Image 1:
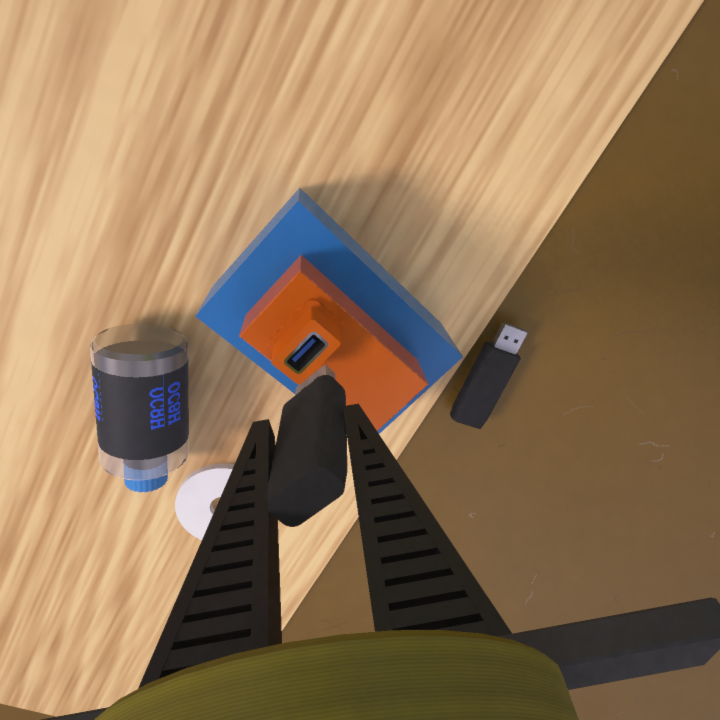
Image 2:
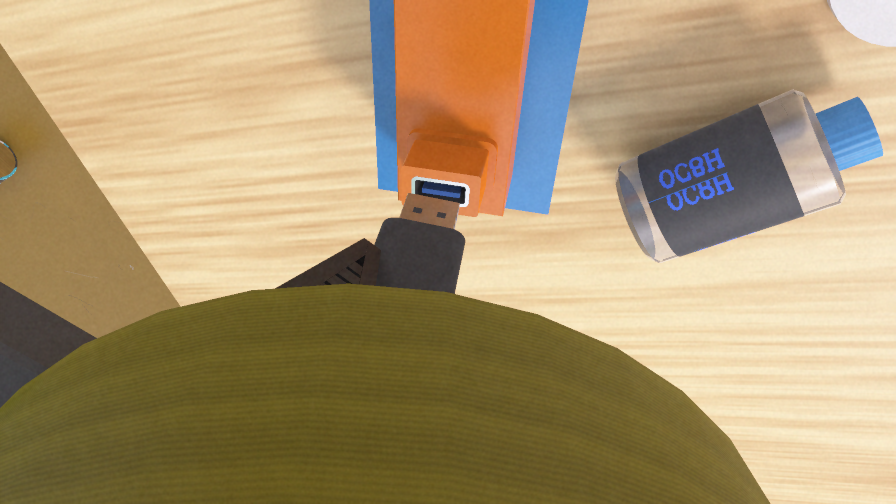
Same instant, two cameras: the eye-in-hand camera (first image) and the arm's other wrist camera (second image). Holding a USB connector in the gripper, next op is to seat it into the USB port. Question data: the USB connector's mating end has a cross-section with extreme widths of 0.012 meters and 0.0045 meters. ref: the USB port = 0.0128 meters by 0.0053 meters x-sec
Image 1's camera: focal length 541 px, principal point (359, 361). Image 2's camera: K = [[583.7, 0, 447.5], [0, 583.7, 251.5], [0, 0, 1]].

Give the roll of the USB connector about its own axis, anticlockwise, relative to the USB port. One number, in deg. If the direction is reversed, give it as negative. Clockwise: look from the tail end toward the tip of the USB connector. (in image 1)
-6

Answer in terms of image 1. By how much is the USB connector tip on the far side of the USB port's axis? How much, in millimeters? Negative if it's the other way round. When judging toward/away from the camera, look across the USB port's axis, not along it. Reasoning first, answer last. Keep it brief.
Image 1: tip at (315, 380), USB port at (305, 353)
Image 2: tip at (432, 205), USB port at (440, 191)
Let g be the gap along the axis, d the offset away from image 1's camera, and s the offset to the right in image 1
s ≈ 2.9 mm
In image 1 it looks 8.1 mm out along the axis: 0.39 g + 0.92 d - 0.02 s = 8.1
In image 2 it looks 3.3 mm out along the axis: 0.59 g - 0.68 d - 0.43 s = 3.3
Solving: g = 12.0 mm, d = 3.8 mm
Final answer: 3.8

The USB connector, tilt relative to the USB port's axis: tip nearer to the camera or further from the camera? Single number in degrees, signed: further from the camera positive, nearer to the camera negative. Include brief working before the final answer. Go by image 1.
Tip at (315, 380)
50 mm back along its center line: (306, 489)
If it were straight, that would be at (318, 485)
The difference has a component of 3.4 px further from the camera
At about 3.89 px/mm, that's 3.4 / 3.89 = 0.9 mm
Its tail end leans asin(0.9 / 50) = 1° that way, so its tip points nearer to the camera
Final answer: -1

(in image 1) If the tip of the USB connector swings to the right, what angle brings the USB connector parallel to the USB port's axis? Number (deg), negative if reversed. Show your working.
Tip at (315, 380)
50 mm back along its center line: (306, 489)
If it were straight, that would be at (318, 485)
The difference has a component of 11.9 px to the left
At about 4.77 px/mm, that's 11.9 / 4.77 = 2.5 mm
Its tail end leans asin(2.5 / 50) = 3° that way, so its tip points to the right
Final answer: -3

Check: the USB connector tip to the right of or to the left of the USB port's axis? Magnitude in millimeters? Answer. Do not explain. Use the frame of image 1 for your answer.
Right, 2.9 mm

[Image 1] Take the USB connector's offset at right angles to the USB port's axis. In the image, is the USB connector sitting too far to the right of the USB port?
Yes

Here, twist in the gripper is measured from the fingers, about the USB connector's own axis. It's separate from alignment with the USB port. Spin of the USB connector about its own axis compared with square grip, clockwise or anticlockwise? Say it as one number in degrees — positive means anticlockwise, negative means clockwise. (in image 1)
32
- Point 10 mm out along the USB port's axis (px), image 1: (305, 366)
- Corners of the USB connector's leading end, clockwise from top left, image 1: (295, 387), (325, 363), (336, 373), (305, 397)
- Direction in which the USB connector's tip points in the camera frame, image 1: [-0.03, -0.42, 0.91]
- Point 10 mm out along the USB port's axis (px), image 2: (431, 215)
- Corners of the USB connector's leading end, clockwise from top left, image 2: (407, 191), (460, 202), (457, 217), (406, 207)
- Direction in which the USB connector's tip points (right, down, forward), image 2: [0.16, -0.66, 0.74]
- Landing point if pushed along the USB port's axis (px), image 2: (443, 176)
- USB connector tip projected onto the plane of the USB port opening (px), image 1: (315, 364)
